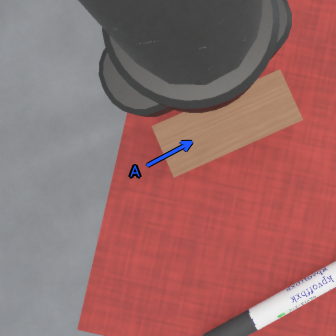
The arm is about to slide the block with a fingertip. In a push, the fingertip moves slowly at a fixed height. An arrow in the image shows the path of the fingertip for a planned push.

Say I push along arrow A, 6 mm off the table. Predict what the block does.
It slides along with almost no turn.
